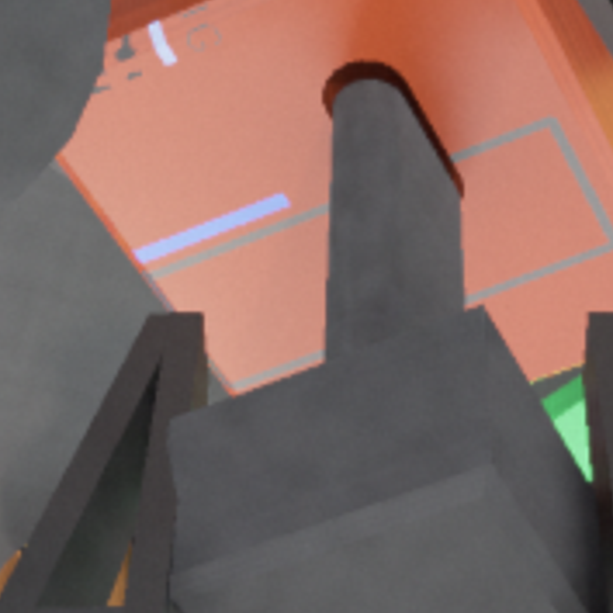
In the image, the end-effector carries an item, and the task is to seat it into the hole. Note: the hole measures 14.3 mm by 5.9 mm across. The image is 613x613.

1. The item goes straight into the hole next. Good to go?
Yes. It's lined up and straight, so slide it straight in.
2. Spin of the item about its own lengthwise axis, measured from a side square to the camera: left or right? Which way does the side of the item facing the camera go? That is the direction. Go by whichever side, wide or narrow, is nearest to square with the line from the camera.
Left
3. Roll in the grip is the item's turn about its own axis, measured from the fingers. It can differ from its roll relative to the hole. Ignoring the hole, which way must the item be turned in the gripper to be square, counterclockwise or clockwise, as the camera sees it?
It must be turned clockwise in the gripper.
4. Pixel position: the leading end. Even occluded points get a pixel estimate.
(397, 150)
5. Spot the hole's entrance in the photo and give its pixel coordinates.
(394, 144)
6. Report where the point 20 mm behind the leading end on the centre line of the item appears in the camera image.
(399, 344)
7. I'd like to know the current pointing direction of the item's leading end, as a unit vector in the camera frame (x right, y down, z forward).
[-0.05, -0.67, 0.74]
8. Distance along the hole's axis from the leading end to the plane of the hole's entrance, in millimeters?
0.2 mm
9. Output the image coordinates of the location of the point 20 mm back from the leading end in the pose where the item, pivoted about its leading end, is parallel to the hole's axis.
(399, 344)
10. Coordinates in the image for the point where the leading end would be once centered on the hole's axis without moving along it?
(394, 145)
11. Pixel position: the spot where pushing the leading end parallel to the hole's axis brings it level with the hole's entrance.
(397, 149)
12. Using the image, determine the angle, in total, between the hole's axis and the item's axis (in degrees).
0 deg
